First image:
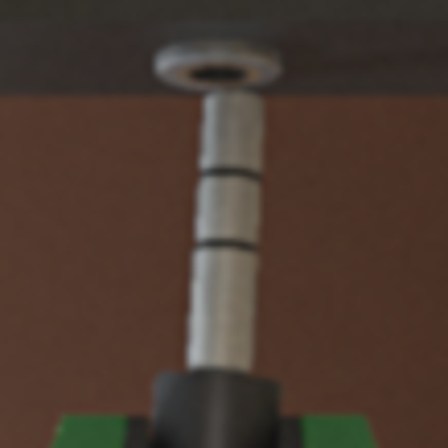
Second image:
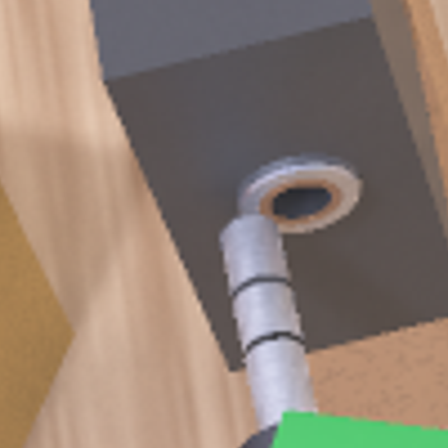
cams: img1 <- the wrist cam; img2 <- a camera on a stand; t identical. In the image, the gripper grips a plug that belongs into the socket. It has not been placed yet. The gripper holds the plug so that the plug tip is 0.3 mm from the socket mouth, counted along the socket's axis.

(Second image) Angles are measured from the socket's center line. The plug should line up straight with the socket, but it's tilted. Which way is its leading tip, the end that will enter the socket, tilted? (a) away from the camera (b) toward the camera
a
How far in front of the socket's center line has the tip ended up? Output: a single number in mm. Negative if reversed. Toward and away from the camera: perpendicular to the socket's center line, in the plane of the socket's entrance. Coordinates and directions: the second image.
-2.5
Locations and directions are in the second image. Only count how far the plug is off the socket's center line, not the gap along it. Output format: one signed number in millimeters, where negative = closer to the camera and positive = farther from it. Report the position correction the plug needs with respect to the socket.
-2.5
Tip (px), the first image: (235, 93)
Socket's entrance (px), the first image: (218, 74)
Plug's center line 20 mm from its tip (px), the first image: (224, 279)
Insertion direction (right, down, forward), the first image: [0.00, -0.90, 0.43]
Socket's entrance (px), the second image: (300, 201)
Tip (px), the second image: (248, 226)
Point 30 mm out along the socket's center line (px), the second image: (345, 438)
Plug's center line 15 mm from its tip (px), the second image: (271, 337)
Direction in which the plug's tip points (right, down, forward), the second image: [-0.29, -0.75, 0.59]
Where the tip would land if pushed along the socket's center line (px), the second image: (247, 224)
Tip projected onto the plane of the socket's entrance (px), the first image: (235, 90)
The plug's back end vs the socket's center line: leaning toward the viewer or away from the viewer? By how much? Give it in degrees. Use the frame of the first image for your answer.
2 degrees toward
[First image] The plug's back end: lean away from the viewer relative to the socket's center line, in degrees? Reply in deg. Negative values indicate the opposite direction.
-2
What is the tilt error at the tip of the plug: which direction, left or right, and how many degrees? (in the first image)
Right, 3°
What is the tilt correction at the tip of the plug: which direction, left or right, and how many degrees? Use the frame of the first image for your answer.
Left, 3°
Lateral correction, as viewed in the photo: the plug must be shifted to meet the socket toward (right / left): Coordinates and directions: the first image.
Left
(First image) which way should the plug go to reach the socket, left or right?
left
